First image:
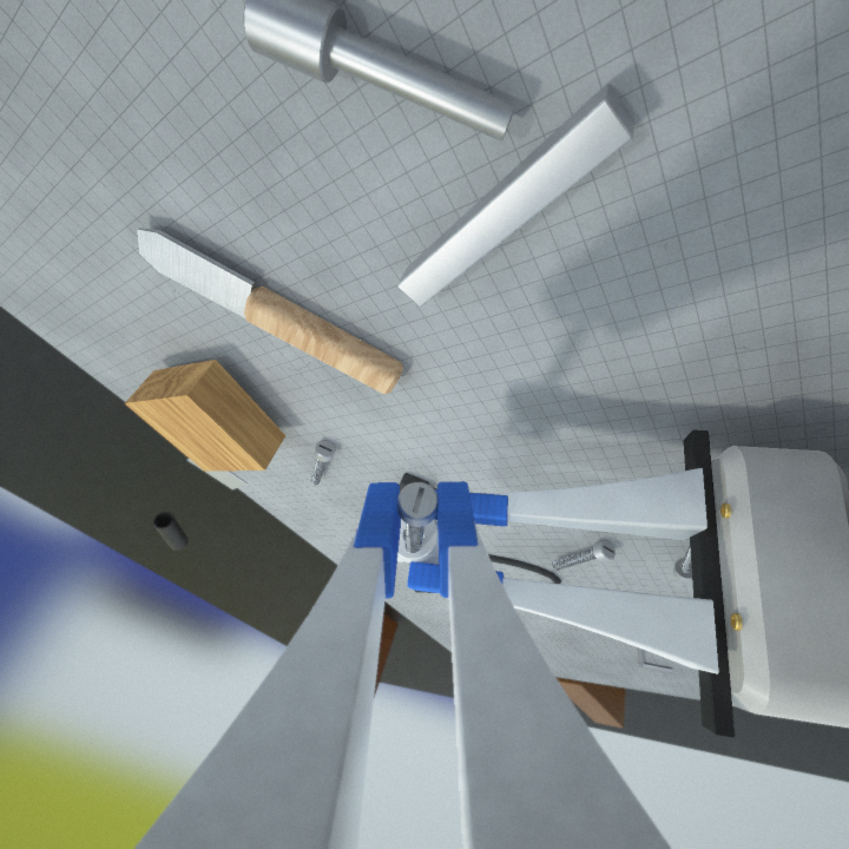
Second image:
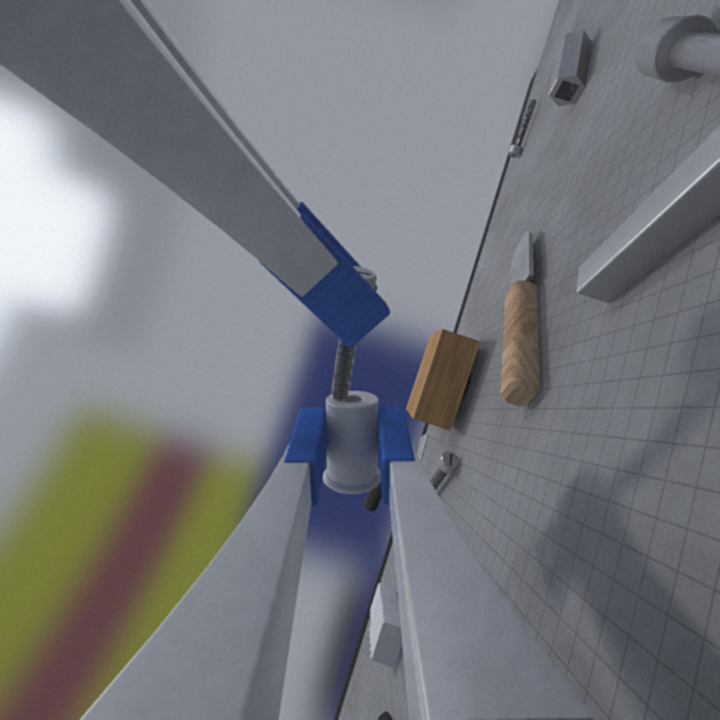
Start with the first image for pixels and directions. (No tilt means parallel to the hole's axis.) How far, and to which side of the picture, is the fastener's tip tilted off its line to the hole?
18° to the left

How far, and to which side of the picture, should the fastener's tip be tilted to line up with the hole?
18° to the right

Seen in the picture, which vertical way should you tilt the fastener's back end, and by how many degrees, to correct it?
Down, 6°

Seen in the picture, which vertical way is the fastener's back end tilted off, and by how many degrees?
Up, 6°

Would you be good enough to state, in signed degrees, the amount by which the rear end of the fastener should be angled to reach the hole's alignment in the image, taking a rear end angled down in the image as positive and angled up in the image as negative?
+6°

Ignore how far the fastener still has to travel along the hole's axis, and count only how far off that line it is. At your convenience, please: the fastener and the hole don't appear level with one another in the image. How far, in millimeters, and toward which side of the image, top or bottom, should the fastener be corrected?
Toward the top, 4.5 mm

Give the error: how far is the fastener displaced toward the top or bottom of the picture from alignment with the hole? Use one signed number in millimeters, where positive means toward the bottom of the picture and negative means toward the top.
+4.5 mm
